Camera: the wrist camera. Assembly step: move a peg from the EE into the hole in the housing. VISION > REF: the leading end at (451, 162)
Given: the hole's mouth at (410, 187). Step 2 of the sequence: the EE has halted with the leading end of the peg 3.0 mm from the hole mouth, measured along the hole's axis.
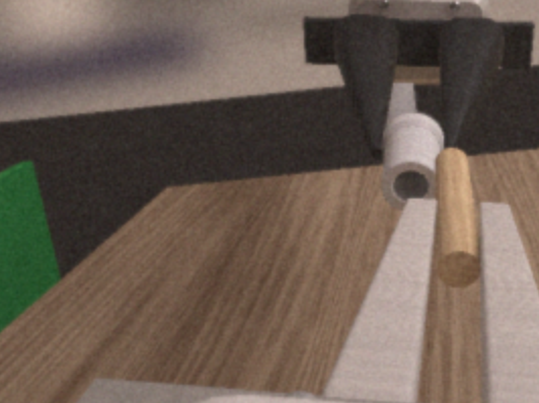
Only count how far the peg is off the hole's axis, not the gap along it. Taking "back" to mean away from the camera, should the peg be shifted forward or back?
back

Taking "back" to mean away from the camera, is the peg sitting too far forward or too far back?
too far forward

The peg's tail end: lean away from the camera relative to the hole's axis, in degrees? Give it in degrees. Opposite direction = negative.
0

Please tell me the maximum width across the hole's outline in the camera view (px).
35 px

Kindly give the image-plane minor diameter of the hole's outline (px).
30 px

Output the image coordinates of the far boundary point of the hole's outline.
(411, 202)

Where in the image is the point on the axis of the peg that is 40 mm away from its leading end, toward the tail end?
(459, 268)

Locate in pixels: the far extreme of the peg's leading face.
(451, 177)

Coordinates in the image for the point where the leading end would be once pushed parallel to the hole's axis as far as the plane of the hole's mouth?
(450, 157)

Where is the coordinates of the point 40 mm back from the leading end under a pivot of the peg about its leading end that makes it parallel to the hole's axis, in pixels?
(459, 268)

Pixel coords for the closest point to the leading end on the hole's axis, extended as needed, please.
(410, 193)
